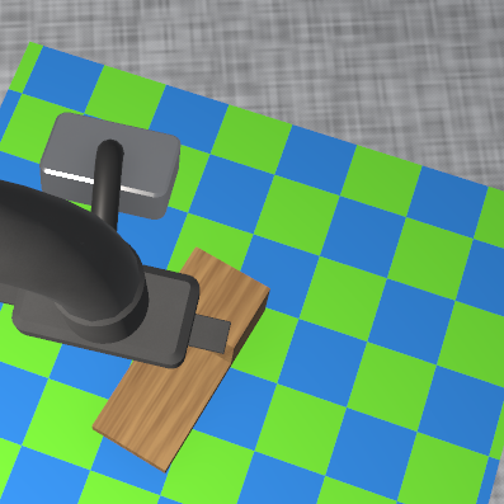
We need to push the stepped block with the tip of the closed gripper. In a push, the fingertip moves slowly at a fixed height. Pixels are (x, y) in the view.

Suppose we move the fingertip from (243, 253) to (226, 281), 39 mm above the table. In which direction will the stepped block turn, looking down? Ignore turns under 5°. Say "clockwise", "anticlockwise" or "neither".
neither
